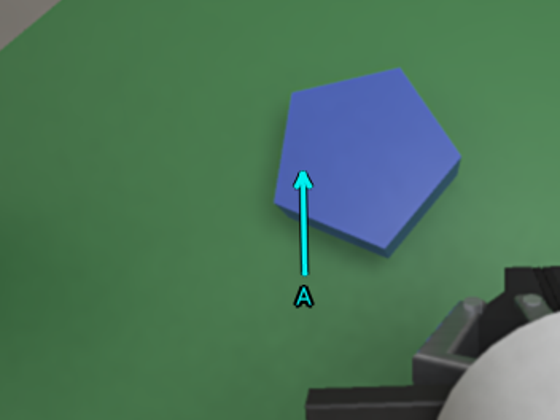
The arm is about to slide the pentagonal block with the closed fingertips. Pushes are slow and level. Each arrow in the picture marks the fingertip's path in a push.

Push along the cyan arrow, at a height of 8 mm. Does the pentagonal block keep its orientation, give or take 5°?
No
